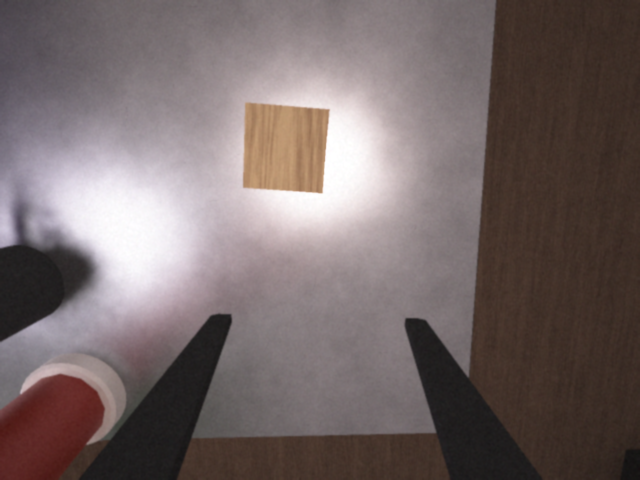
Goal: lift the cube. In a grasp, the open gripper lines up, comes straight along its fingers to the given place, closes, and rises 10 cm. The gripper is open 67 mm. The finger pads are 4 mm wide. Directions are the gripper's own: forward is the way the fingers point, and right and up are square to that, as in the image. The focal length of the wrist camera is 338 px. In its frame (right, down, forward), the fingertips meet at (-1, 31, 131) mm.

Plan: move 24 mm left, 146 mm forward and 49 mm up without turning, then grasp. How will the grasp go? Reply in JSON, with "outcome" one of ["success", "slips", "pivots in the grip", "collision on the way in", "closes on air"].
{"outcome": "success"}

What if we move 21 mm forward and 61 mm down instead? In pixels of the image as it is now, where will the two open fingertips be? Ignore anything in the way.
(252, 382) and (380, 385)

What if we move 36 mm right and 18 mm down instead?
(323, 354) and (485, 357)
